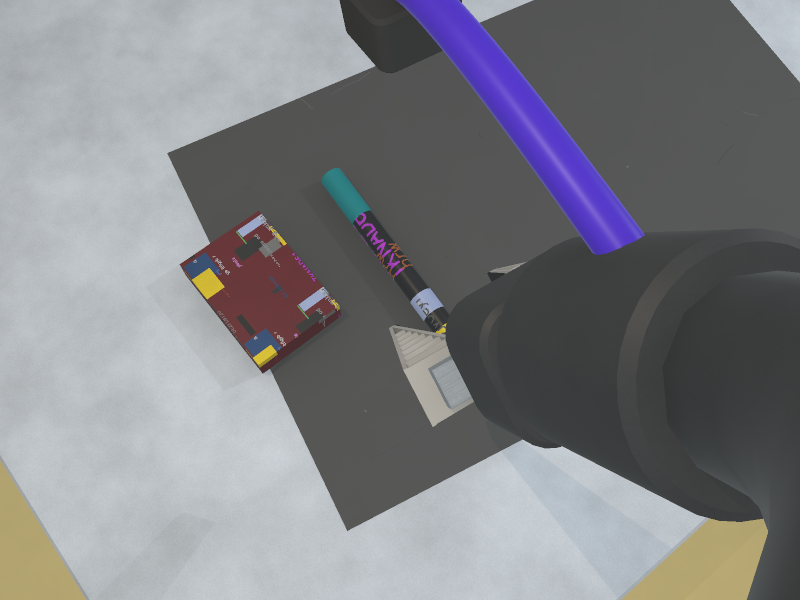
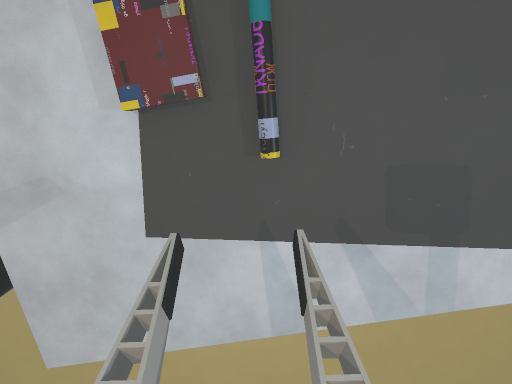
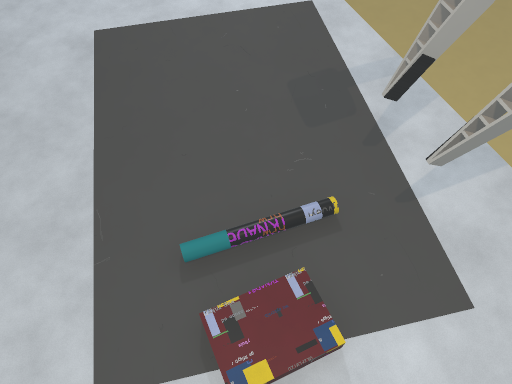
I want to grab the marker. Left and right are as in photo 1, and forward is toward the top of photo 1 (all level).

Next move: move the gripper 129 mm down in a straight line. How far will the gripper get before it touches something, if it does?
About 122 mm
